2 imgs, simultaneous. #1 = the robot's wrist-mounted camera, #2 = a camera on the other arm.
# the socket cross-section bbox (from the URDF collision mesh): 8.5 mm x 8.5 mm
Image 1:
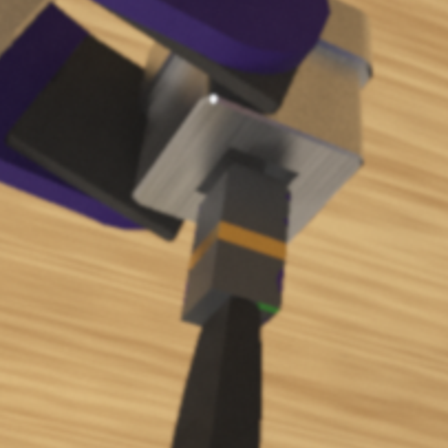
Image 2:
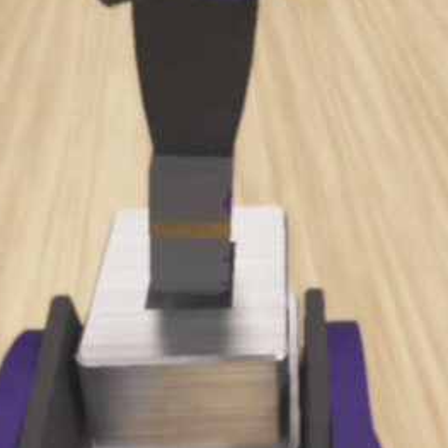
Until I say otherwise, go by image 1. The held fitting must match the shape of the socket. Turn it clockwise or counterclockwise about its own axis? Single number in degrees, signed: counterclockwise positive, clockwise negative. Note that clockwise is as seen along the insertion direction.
-1
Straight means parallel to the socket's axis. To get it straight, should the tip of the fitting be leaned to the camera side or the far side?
Lean it 4° to the far side.
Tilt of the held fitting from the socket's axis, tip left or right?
right
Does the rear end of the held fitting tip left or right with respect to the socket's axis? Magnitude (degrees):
left, 2 degrees
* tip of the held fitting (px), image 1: [246, 184]
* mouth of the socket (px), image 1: [246, 182]
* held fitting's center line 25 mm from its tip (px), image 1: [218, 403]
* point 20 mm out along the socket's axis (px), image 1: [234, 343]
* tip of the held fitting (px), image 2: [191, 271]
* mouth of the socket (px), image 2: [192, 273]
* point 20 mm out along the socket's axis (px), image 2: [179, 111]
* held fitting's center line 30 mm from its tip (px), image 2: [196, 12]
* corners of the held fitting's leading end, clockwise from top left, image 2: [166, 249], [221, 249], [218, 294], [160, 294]
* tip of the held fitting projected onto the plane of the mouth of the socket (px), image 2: [192, 273]
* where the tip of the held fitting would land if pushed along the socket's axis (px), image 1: [246, 182]
